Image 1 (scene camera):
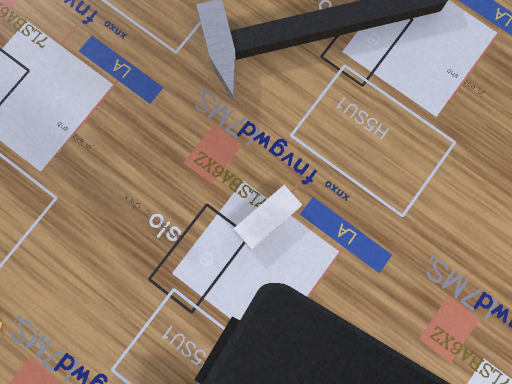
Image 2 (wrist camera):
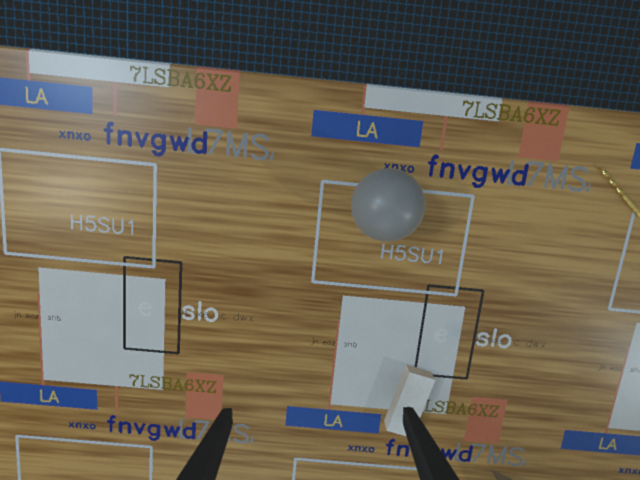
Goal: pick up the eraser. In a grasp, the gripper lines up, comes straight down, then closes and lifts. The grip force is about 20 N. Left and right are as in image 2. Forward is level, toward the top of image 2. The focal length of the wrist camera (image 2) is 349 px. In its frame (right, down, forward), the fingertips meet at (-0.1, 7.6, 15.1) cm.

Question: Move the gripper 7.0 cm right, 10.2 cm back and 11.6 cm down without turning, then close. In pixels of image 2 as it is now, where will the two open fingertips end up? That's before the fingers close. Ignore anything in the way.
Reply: (358, 432) and (449, 431)

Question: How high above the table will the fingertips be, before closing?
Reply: 0.5 cm

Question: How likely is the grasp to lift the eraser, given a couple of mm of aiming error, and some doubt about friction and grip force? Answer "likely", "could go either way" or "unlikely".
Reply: could go either way

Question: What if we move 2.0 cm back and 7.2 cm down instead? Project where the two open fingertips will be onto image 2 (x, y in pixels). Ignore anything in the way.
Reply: (261, 367) and (375, 367)

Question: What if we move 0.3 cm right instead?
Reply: (240, 415) and (410, 414)

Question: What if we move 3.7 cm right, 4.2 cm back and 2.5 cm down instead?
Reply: (317, 455) and (457, 454)

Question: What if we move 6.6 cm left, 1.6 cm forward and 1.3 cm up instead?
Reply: (53, 402) and (243, 401)
